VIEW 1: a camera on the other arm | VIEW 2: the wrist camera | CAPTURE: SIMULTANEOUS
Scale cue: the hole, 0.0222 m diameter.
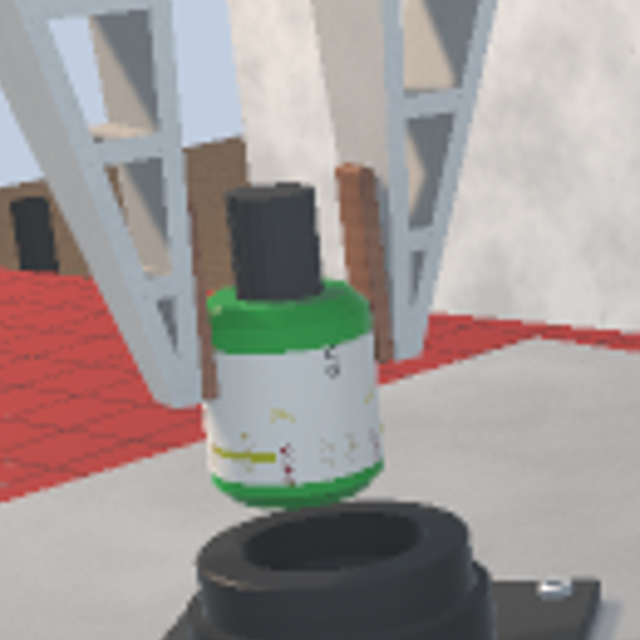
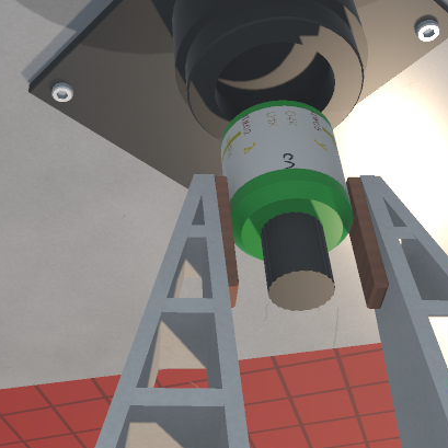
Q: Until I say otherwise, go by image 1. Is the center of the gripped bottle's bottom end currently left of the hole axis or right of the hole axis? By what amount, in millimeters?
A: left, 3.1 mm
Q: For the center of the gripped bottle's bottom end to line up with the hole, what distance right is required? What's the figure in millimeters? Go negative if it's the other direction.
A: 3.1
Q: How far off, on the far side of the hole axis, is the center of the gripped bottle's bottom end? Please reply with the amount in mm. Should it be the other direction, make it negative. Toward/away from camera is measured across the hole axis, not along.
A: 6.1
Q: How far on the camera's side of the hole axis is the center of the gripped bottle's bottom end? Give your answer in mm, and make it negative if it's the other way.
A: -6.1
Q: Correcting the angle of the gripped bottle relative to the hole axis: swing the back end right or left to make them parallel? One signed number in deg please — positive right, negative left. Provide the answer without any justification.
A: -1
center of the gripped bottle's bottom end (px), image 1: [300, 487]
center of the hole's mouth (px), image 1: [332, 541]
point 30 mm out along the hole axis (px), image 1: [303, 294]
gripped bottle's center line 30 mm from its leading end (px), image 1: [274, 242]
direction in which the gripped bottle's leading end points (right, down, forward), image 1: [0.05, 0.94, 0.34]
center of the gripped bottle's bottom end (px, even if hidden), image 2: [275, 135]
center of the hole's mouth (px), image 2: [274, 89]
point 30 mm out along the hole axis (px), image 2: [297, 210]
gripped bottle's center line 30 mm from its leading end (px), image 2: [296, 261]
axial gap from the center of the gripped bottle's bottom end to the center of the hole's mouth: 5.2 mm
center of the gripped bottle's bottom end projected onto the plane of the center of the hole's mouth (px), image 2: [272, 116]
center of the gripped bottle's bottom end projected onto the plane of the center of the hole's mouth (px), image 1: [305, 528]
